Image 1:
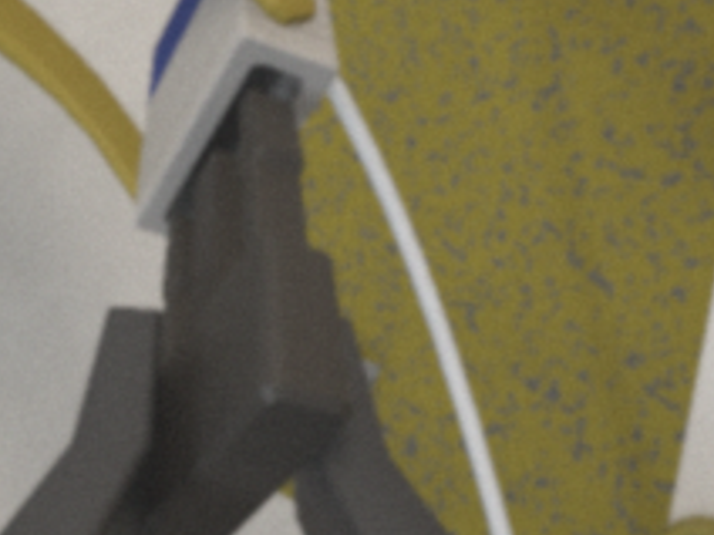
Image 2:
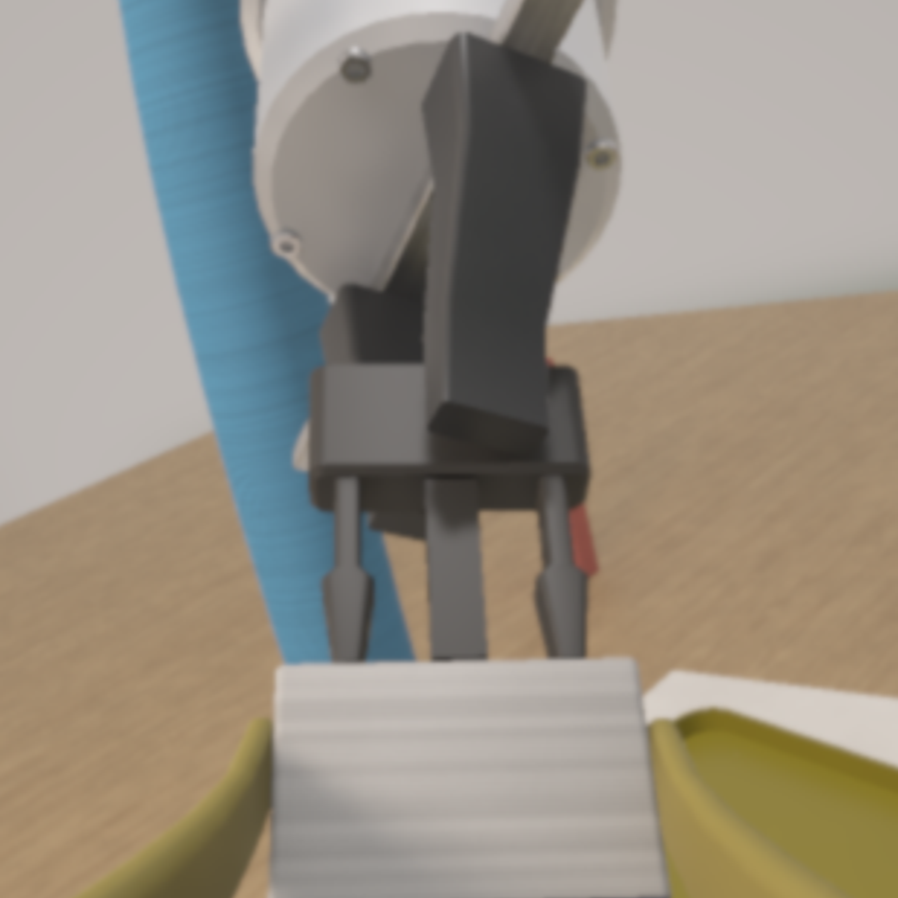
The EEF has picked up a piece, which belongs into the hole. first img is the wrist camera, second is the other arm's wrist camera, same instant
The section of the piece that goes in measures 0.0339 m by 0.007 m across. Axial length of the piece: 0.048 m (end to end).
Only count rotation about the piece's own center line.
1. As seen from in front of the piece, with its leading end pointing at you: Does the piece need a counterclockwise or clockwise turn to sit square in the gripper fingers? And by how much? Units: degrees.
21° clockwise
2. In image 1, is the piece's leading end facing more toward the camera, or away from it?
Away
